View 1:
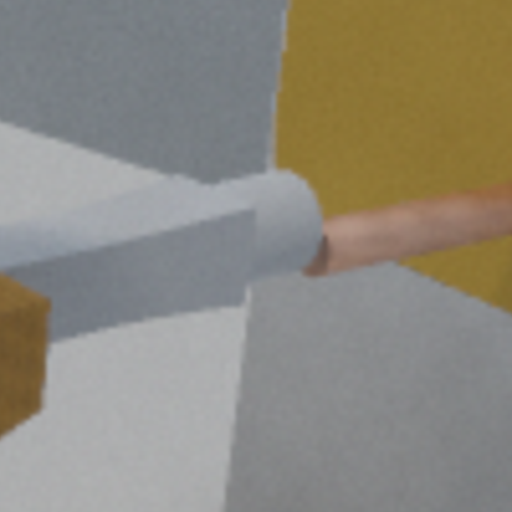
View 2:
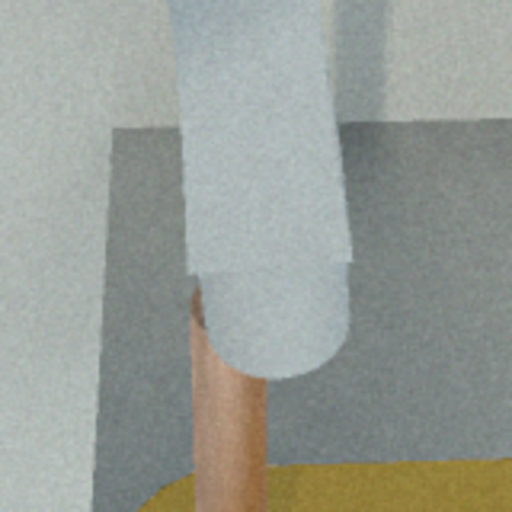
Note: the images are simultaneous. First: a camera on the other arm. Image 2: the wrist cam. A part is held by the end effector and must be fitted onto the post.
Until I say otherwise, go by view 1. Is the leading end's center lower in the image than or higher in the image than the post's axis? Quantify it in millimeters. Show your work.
Leading end at (286, 221), post at (310, 249)
Gap along the axis ≈ 0.6 mm
Pushed straight on, it lands at (289, 220)
Its miss has a component of 32.7 px up in the image
Scale that way ≈ 8.86 px/mm
Offset = 32.7 / 8.86 = 3.7 mm
So: 3.7 mm higher
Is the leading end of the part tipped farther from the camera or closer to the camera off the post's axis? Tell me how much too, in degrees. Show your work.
If it were straight, the part would be seen about 47° from end-on
It's seen about 43° from end-on
Its back end leans 47 - 43 = 4° closer to the camera, so its leading end points farther from the camera
So: 4° farther
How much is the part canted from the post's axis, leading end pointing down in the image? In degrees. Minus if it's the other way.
-2
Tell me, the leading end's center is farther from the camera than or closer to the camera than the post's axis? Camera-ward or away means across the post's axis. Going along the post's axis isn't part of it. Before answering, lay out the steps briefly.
View 1: leading end at (286, 221), post at (310, 249)
View 2: leading end at (277, 320), post at (228, 304)
Let g be the gap along the axis, d the offset away from view 1's camera, and s the offset downward in view 1
s ≈ -3.7 mm
In view 1 it looks 2.1 mm out along the axis: 0.73 g + 0.69 d + 0.01 s = 2.1
In view 2 it looks 3.9 mm across the axis (right is positive): 0.9 d - 0.44 s = 3.9
Solving: g = 0.5 mm, d = 2.5 mm
So: farther
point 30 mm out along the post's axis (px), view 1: (108, 291)
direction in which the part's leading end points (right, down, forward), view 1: [0.72, -0.30, 0.62]
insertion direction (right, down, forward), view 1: [0.77, -0.27, 0.58]
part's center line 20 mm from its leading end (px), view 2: (259, 137)
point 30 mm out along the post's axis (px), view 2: (225, 20)
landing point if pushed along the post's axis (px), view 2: (277, 325)
